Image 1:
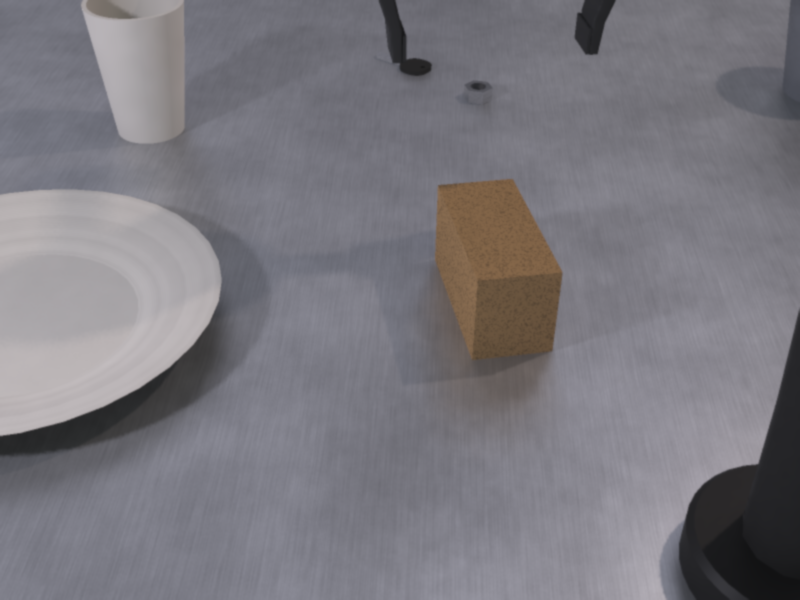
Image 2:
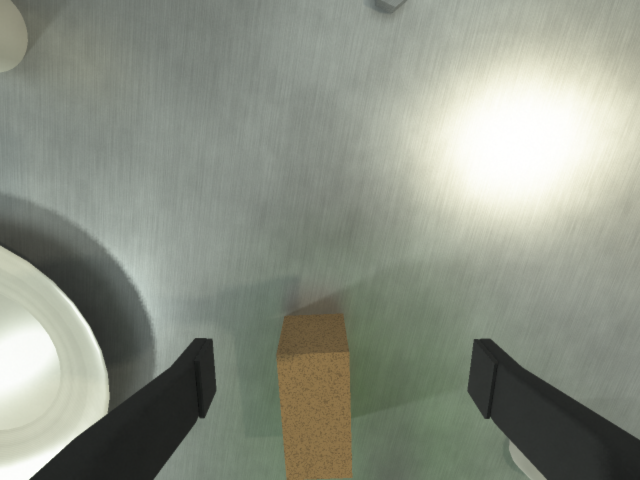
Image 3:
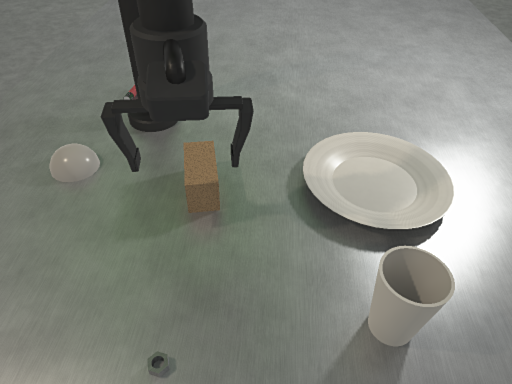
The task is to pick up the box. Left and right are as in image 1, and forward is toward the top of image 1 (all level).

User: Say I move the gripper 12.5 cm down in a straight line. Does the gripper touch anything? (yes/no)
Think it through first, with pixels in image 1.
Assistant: Path of the gripper's tip: (492, 50) to (479, 237)
Height above the table: 11.5 cm to -1.0 cm
After 11.6 cm, a finger hits the table at (554, 209).
Answer: yes
